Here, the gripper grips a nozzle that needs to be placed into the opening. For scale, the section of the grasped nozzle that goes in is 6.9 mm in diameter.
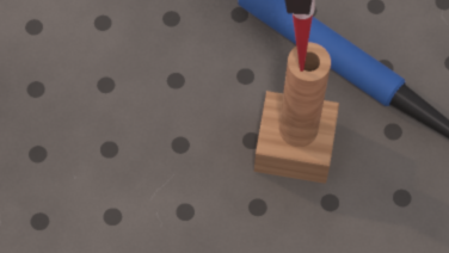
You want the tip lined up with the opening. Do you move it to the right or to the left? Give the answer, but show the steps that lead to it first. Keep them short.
Tip at (301, 70), opening at (309, 61)
Gap along the axis ≈ 0.2 mm
Pushed straight in, it lands at (301, 70)
Its miss has a component of 6.2 px to the left
Scale that way ≈ 2.91 px/mm
Offset = 6.2 / 2.91 = 2.1 mm
=> Right
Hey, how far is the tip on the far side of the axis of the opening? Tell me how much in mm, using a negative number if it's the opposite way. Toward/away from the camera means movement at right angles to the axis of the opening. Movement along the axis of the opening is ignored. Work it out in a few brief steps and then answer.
Tip at (301, 70), opening at (309, 61)
Gap along the axis ≈ 0.2 mm
Pushed straight in, it lands at (301, 70)
Its miss has a component of 9.7 px nearer to the camera
Scale that way ≈ 2.61 px/mm
Offset = 9.7 / 2.61 = 3.7 mm
=> -3.7
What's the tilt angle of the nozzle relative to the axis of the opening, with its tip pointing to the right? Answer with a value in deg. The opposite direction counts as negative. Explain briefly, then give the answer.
Tip at (301, 70)
30 mm back along its center line: (302, 30)
If it were straight, that would be at (307, 30)
The difference has a component of 5.3 px to the left
At about 3.06 px/mm, that's 5.3 / 3.06 = 1.7 mm
Its tail end leans asin(1.7 / 30) = 3° that way, so its tip points to the right
=> 3
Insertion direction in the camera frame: [0.00, 0.43, 0.90]
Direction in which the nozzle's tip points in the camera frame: [0.06, 0.44, 0.90]
